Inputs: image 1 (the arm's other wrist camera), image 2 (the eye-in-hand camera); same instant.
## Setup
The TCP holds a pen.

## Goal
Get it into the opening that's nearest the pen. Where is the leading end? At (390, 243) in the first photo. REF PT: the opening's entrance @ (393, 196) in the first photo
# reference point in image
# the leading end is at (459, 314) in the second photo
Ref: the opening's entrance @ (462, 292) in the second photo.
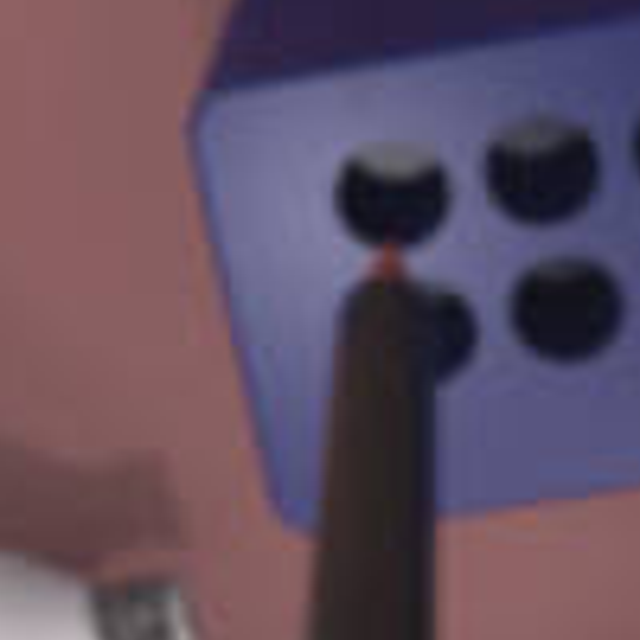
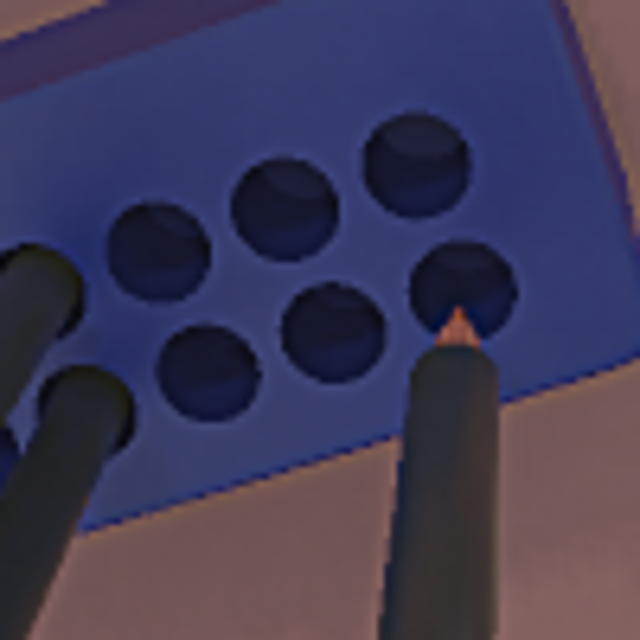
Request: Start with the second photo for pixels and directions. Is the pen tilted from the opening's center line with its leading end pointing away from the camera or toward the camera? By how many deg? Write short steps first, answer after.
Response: Leading end at (459, 314)
50 mm back along its center line: (444, 526)
If it were straight, that would be at (447, 528)
The difference has a component of 1.8 px toward the camera
At about 11.16 px/mm, that's 1.8 / 11.16 = 0.2 mm
Its rear end leans asin(0.2 / 50) = 0° that way
Answer: 0°
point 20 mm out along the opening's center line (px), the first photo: (388, 267)
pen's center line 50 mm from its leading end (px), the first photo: (378, 479)
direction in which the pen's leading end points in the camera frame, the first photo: [0.03, -0.32, 0.95]
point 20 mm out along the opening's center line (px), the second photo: (458, 359)
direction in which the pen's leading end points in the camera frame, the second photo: [0.04, -0.31, 0.95]
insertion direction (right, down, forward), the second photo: [0.04, -0.31, 0.95]
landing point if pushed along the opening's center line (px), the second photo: (461, 281)
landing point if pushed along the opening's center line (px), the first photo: (392, 208)
